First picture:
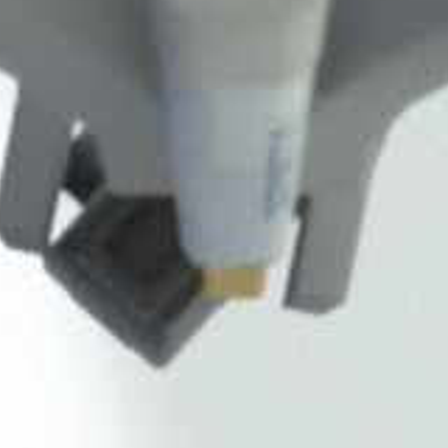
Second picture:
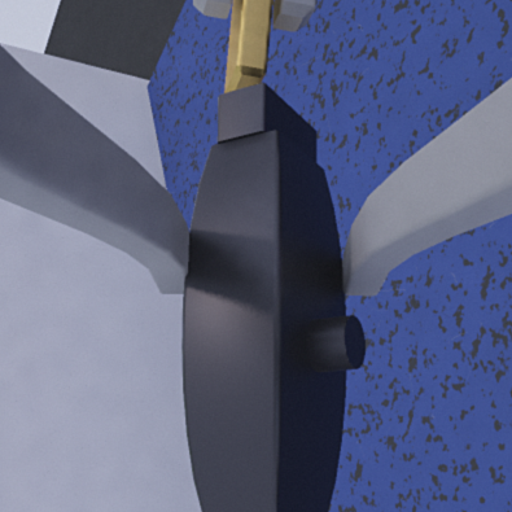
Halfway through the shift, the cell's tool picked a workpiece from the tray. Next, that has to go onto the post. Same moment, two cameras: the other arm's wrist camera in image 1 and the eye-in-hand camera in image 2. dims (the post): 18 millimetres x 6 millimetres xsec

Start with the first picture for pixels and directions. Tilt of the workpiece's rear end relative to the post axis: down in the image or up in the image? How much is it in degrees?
up, 8.7°
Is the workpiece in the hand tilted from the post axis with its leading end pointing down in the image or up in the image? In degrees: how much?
down, 8.7°
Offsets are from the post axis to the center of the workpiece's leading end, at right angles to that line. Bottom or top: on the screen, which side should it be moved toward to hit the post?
bottom
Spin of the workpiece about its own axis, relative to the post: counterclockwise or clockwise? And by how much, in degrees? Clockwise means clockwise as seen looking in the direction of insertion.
counterclockwise, 41.0°
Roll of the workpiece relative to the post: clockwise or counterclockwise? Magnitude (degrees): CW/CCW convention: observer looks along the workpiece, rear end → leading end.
counterclockwise, 41.0°
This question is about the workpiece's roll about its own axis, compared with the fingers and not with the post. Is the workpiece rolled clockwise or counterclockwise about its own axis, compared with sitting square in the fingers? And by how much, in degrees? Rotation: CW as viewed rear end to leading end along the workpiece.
counterclockwise, 29.4°
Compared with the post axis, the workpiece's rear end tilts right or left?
left
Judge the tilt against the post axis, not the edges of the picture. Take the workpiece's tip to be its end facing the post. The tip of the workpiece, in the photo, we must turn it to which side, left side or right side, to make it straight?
left
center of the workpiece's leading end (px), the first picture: [183, 202]
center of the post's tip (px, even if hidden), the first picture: [234, 213]
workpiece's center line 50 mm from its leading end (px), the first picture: [173, 240]
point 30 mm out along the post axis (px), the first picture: [234, 276]
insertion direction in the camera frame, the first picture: [0.00, -0.14, -0.99]
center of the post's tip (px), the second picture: [244, 90]
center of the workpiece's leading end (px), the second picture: [269, 113]
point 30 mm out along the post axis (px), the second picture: [230, 240]
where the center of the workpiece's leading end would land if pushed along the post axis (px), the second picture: [271, 90]
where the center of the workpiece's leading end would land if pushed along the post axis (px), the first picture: [182, 190]
